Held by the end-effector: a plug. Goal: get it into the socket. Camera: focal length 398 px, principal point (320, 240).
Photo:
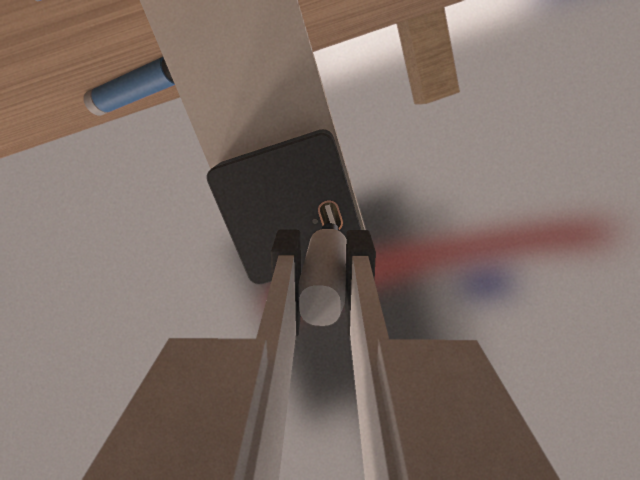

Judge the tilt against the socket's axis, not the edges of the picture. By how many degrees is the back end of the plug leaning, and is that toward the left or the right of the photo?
2.6°, toward the left.
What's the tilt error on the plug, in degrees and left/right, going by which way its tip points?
2.6° right
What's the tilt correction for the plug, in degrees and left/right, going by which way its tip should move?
2.6° left
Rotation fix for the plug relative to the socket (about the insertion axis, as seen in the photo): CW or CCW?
CCW
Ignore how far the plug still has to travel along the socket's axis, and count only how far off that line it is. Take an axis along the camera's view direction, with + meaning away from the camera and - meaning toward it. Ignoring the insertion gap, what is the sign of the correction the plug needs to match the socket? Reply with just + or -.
-
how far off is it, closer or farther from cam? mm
farther, 3 mm
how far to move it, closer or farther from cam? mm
closer, 3 mm
